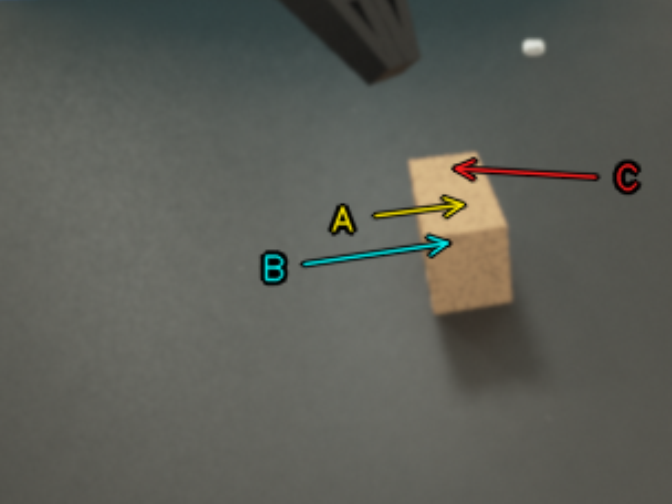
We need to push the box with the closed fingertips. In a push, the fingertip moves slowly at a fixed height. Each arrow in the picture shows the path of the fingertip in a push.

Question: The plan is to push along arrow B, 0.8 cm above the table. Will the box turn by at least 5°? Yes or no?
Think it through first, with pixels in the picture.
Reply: The push goes from [303, 264] to [447, 243].
In the picture, it goes mostly right.
The center of mass is at [456, 226]. Projected to the push's height, it's at [458, 241].
The push's line passes through the center of mass.
Pushing right, through the center of mass, slides it with almost no turn.
Answer: No
